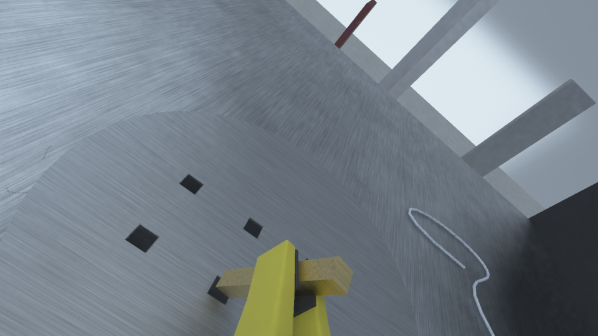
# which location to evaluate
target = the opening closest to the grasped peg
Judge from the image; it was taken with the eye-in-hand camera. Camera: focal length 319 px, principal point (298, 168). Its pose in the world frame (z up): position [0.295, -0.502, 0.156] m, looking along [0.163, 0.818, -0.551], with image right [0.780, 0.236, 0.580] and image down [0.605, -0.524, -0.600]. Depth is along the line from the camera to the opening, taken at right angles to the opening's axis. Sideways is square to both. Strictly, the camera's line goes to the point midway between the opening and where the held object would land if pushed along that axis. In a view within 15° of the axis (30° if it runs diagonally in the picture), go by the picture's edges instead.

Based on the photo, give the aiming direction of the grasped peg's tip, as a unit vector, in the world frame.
[-0.29, 0.21, -0.93]
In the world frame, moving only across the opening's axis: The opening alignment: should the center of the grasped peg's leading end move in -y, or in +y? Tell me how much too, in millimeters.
-y, 1.4 mm
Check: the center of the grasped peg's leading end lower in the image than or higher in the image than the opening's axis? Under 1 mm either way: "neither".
neither
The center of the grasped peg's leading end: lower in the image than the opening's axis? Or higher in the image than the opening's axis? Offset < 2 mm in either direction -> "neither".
neither
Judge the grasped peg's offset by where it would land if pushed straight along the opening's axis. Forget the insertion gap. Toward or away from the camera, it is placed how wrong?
Too far away from the camera
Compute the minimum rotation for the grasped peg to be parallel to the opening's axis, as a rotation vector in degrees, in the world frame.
[-12, -17, 0]
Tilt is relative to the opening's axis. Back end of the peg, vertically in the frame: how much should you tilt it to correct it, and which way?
20°, up
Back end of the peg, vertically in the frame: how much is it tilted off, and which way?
20°, down
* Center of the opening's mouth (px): (221, 289)
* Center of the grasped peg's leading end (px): (227, 283)
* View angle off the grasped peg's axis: 34°
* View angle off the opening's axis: 33°
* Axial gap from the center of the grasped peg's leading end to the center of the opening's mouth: 3.9 mm
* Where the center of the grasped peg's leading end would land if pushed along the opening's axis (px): (223, 287)
